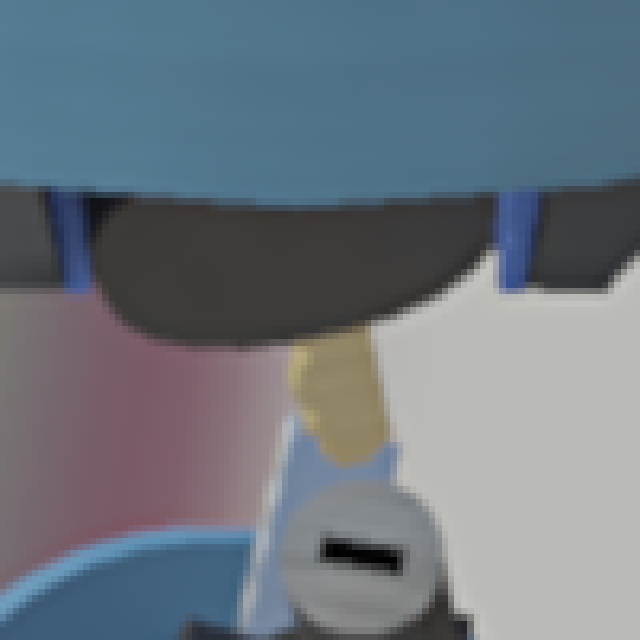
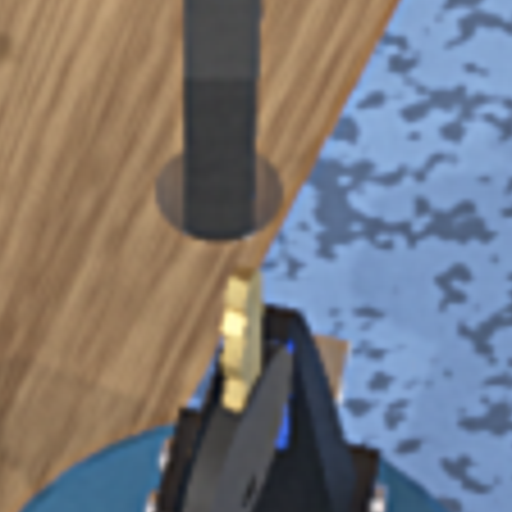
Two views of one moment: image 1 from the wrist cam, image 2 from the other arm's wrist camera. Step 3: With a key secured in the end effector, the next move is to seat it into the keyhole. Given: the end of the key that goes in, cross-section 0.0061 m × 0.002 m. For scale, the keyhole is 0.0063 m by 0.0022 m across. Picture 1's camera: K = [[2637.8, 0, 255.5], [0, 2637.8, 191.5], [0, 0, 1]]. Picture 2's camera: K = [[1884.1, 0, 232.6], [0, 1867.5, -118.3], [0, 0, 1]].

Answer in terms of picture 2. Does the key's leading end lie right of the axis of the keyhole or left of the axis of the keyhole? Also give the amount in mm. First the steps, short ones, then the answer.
Tip at (242, 273), keyhole at (219, 190)
Gap along the axis ≈ 12.9 mm
Pushed straight in, it lands at (245, 191)
Its miss has a component of 26.4 px right
Scale that way ≈ 10.68 px/mm
Offset = 26.4 / 10.68 = 2.5 mm
Final answer: 2.5 mm right
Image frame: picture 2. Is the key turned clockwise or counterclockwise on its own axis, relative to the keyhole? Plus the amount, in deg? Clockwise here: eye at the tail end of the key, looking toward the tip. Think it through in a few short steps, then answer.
Across its tip, its midline runs from (233, 270) to (252, 277)
Matched to the keyhole, that would run from (232, 273) to (252, 273)
So it's rolled about 23° counterclockwise
Final answer: 23° counterclockwise
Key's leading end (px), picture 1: (352, 452)
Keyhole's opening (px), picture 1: (362, 555)
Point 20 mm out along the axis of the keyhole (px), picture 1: (333, 442)
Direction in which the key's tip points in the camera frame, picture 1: [0.13, 0.50, 0.86]
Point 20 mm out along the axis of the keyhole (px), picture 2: (216, 315)
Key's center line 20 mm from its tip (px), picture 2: (240, 388)
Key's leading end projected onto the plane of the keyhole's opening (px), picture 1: (369, 524)
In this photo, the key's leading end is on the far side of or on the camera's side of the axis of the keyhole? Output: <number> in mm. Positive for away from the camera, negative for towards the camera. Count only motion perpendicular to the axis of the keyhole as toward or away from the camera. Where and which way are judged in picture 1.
+2.2
